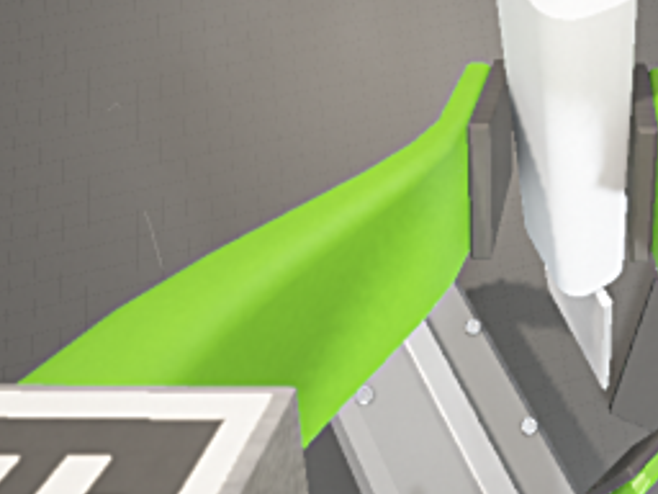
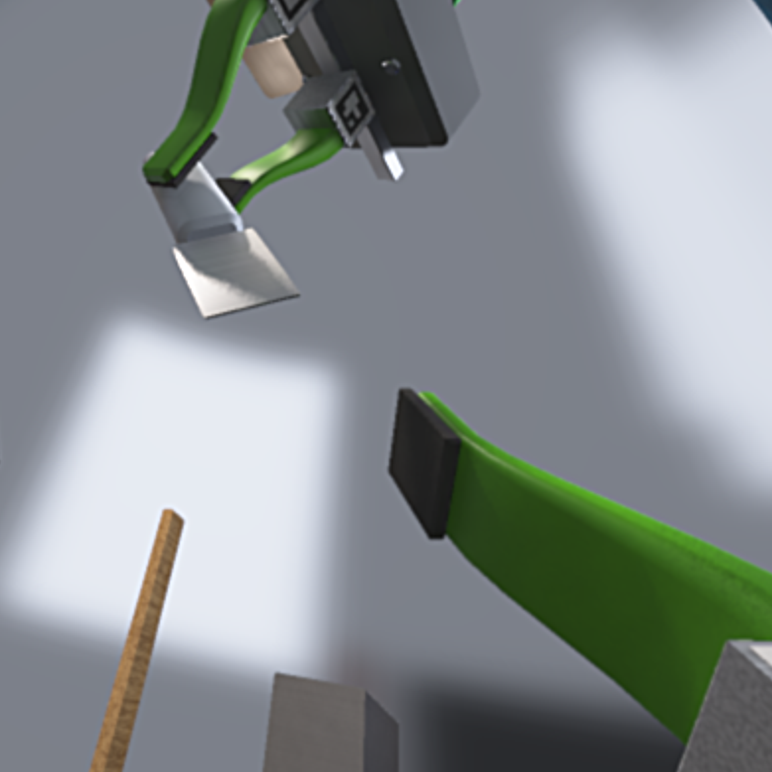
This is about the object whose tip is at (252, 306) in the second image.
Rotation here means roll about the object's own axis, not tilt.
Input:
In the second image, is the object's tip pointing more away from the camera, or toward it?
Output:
Toward
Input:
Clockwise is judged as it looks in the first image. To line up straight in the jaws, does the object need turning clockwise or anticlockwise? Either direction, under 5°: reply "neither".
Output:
Clockwise
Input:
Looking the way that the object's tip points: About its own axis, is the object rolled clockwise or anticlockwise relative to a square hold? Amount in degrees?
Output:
Anticlockwise, 31°
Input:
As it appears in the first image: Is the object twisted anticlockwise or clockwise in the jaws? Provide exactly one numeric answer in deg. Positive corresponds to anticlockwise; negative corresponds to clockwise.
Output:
+31
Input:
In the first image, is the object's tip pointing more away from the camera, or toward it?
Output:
Away
